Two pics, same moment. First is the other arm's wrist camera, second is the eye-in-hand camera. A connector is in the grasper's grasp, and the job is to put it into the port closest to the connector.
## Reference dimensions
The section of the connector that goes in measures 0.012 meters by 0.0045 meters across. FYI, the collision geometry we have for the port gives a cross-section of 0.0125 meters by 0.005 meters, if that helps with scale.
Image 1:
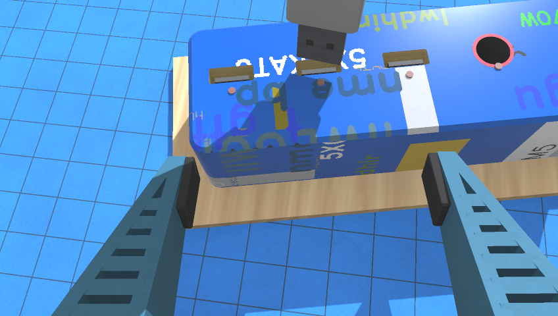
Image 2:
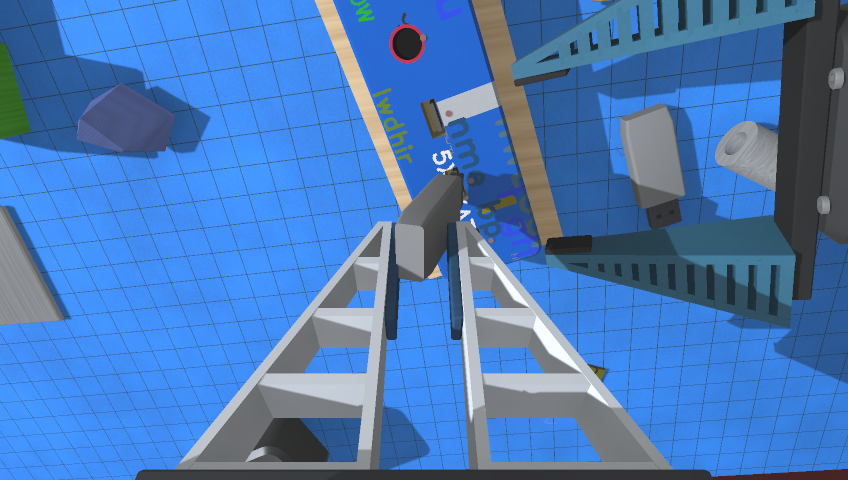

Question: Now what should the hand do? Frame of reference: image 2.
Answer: Swing the connector's tail end 15° to the right, pivoting on its leading end. Roll it 20° anticlockwise, as seen from its tail end. Then guide it straight in.
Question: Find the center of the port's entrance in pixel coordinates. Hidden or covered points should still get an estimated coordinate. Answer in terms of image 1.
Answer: (318,66)
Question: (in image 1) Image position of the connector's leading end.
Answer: (319,56)
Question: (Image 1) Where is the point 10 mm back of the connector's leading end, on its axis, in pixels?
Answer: (323,25)
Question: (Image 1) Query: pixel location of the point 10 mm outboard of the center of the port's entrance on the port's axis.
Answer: (320,44)
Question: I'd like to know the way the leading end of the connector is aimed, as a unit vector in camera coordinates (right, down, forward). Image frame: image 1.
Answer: [-0.02, 0.60, 0.80]
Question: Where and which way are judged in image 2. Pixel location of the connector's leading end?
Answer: (457,189)
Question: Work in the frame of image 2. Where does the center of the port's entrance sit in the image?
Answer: (456,185)
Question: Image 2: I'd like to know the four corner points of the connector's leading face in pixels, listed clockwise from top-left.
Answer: (451,171), (464,173), (462,206), (450,205)
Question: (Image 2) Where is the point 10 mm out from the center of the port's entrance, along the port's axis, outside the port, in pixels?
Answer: (457,194)
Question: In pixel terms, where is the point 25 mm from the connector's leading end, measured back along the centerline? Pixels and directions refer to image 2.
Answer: (437,216)
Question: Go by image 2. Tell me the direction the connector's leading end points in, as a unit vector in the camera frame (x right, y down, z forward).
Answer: [0.30, -0.41, 0.86]
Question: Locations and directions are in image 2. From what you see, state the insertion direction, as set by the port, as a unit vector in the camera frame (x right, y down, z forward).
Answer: [0.04, -0.42, 0.91]
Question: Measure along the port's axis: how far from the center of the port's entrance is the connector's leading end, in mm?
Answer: 5.0 mm
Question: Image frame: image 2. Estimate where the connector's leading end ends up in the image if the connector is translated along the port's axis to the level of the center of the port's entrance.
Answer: (456,184)
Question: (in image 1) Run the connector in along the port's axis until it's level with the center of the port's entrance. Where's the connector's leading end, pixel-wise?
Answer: (319,66)
